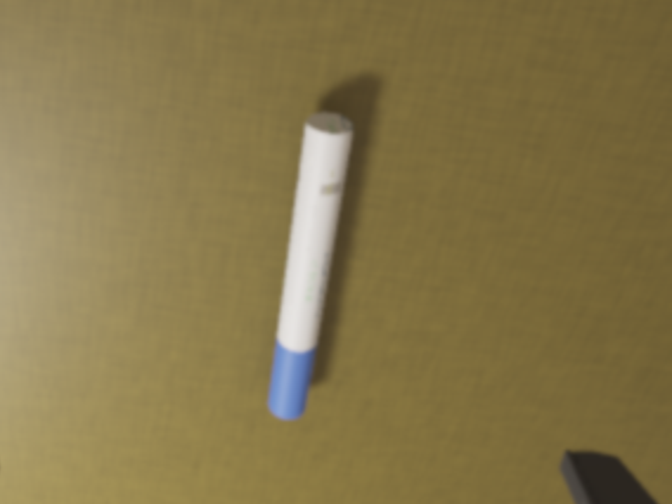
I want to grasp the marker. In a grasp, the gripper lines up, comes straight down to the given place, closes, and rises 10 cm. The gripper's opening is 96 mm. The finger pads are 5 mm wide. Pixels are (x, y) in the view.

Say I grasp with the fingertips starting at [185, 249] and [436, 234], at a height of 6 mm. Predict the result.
It's held firmly, and lifts cleanly.
